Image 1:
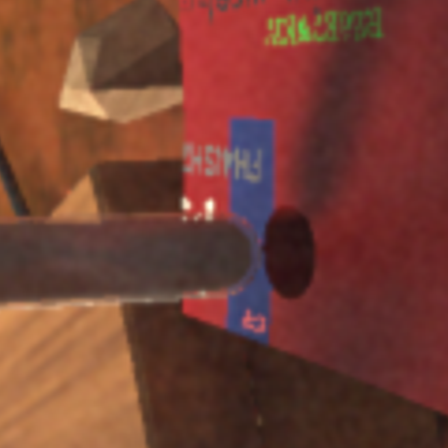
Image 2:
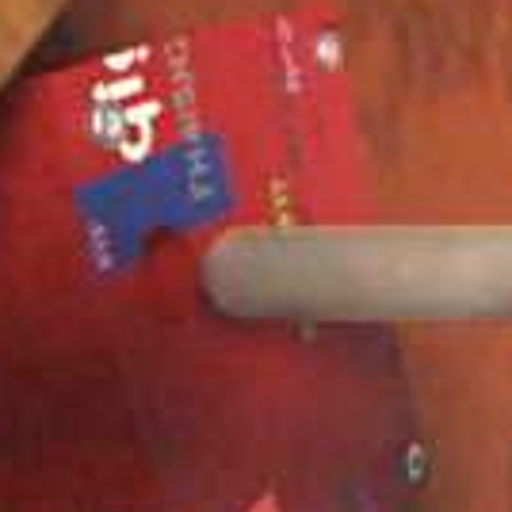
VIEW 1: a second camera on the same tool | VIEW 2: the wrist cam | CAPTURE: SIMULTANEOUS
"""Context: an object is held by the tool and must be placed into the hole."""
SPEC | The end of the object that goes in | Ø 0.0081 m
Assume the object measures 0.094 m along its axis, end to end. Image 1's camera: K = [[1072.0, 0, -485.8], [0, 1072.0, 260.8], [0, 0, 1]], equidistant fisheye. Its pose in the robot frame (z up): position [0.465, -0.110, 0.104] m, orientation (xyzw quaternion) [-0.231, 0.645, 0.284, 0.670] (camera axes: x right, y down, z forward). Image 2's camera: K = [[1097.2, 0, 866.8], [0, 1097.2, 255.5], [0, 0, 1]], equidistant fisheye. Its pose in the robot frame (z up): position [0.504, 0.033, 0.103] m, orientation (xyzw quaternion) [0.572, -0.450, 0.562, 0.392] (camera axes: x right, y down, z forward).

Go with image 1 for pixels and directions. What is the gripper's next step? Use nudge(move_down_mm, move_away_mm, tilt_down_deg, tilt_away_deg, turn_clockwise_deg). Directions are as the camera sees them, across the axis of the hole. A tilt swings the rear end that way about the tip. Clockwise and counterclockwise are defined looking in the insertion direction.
nudge(0.2, 0.0, 1, 4, 0)
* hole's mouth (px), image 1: [288, 252]
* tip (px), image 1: [251, 252]
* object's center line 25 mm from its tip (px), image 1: [41, 262]
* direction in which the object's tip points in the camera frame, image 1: [1.00, -0.04, 0.02]
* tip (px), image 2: [208, 272]
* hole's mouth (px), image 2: [168, 276]
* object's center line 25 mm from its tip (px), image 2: [453, 274]
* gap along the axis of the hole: 4.9 mm
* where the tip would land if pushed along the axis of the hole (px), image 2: [169, 274]
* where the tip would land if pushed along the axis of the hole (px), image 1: [288, 249]
